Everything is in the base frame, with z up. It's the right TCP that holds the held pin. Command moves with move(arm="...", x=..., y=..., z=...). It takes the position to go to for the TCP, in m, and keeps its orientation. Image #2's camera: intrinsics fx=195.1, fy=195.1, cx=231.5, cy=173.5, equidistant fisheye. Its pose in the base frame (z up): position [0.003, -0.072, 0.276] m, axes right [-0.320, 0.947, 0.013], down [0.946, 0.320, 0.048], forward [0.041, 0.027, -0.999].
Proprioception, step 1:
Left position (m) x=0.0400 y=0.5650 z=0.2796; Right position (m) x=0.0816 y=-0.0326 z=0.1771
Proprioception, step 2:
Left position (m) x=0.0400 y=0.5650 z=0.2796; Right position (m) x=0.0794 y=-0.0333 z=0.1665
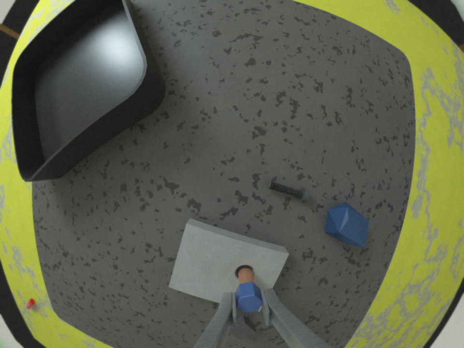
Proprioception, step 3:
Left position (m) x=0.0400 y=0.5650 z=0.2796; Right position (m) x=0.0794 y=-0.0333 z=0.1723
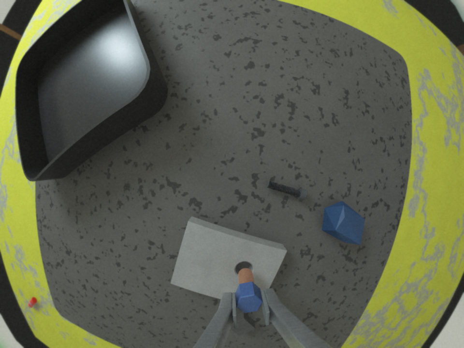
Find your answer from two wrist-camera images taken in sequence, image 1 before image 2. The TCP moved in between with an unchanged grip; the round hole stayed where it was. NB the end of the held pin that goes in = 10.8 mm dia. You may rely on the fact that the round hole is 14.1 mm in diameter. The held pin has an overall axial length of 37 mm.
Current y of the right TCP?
-0.0333 m
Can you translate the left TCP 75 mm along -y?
move(arm="left", x=0.0400, y=0.4900, z=0.2796)
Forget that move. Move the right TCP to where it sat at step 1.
move(arm="right", x=0.0816, y=-0.0326, z=0.1771)
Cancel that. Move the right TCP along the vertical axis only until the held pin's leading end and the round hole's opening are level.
move(arm="right", x=0.0794, y=-0.0333, z=0.1653)
